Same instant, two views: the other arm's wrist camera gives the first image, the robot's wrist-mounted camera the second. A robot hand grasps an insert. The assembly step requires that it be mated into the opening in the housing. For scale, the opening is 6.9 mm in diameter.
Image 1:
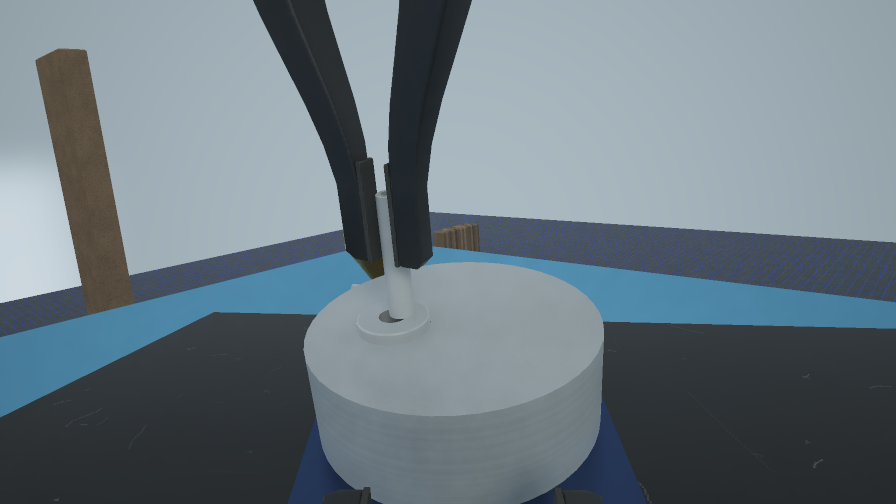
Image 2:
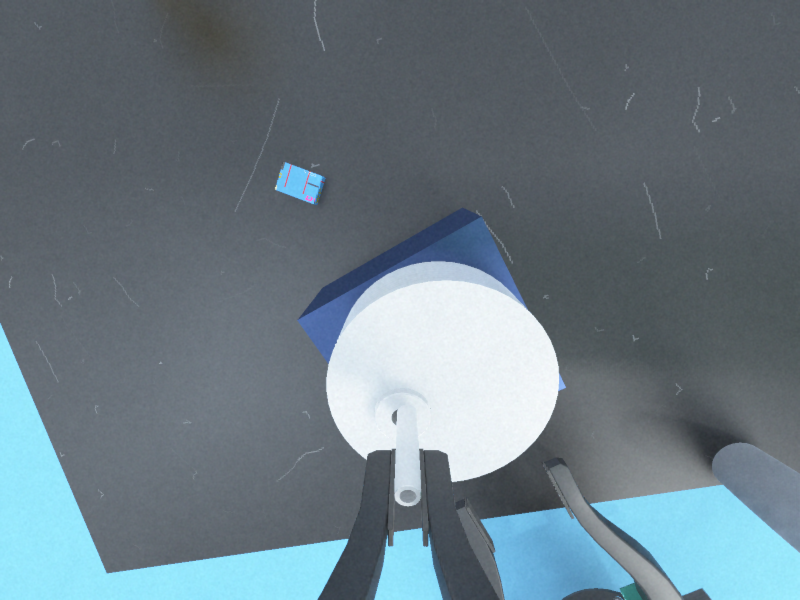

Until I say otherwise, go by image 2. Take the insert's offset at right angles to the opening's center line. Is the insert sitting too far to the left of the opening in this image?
No
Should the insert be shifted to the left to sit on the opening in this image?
Yes
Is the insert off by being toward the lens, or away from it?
Toward the lens, 1.9 mm.
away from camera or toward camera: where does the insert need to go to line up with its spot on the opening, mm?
away from camera, 1.9 mm
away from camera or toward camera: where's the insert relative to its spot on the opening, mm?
toward camera, 1.9 mm
